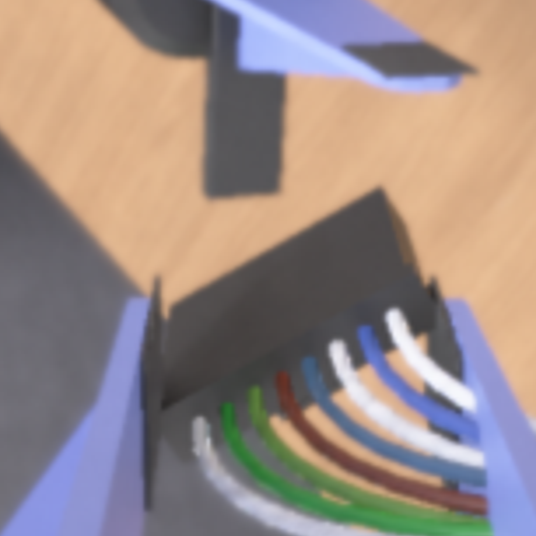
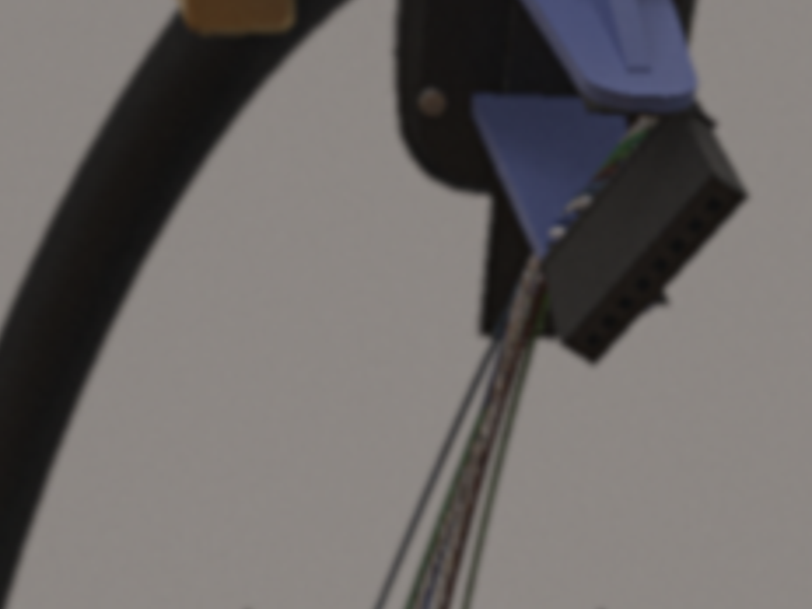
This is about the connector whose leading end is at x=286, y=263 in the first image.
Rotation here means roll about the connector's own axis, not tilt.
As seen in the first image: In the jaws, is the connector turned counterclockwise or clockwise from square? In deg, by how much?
32° counterclockwise
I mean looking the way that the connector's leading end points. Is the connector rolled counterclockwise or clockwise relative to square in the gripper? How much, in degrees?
32° counterclockwise
